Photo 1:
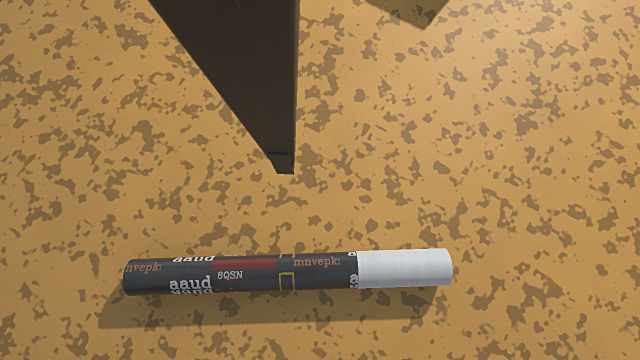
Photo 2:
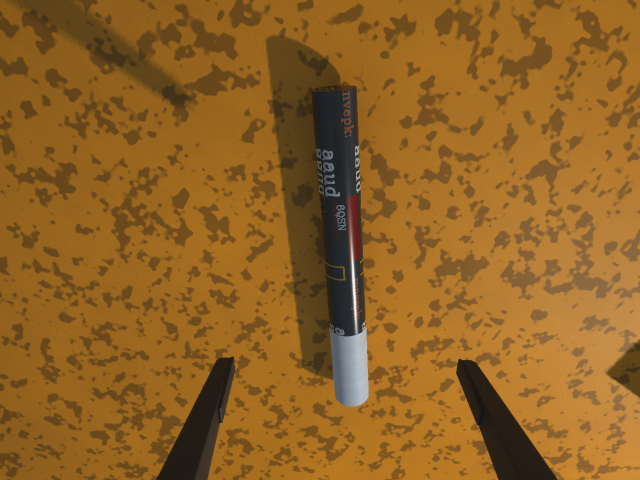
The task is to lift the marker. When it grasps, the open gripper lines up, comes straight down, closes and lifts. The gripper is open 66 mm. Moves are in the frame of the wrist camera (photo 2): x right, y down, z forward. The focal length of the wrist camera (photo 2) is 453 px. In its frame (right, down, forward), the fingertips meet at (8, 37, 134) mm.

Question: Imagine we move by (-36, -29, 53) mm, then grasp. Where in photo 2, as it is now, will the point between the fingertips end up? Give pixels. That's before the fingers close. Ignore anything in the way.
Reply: (250, 259)

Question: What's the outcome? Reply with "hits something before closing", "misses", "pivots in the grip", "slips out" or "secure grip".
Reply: hits something before closing
